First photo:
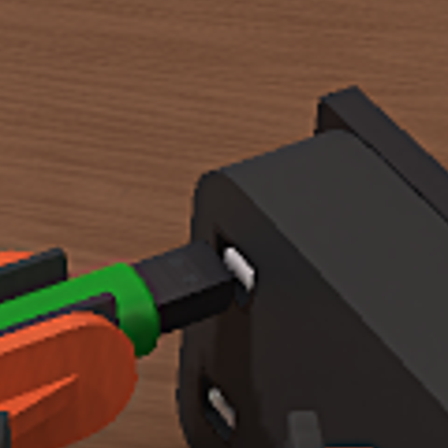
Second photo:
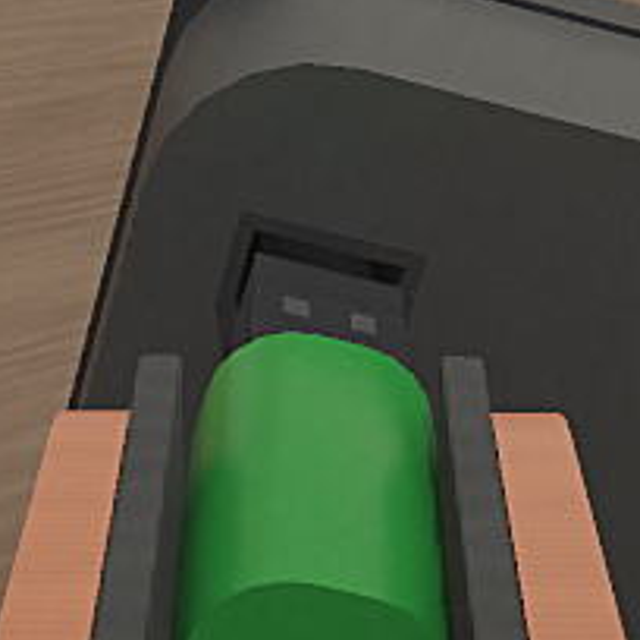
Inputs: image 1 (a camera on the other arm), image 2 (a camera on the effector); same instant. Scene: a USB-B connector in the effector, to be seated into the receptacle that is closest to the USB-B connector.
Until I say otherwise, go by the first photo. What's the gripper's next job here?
It's lined up and straight, so guide it straight in.
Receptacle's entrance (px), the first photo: (233, 272)
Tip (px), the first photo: (219, 277)
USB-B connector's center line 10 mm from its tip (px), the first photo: (151, 301)
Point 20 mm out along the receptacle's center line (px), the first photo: (96, 322)
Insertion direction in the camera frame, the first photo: [0.87, -0.29, 0.40]
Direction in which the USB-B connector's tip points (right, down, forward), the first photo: [0.87, -0.29, 0.40]
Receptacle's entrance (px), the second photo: (311, 312)
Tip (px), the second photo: (311, 329)
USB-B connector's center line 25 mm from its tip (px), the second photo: (309, 589)
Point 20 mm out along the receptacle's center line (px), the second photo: (310, 503)
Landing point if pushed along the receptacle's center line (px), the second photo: (311, 312)
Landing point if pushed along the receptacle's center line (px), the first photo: (232, 272)

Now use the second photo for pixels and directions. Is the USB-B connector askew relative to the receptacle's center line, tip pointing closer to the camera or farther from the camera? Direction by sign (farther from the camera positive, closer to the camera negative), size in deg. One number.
0
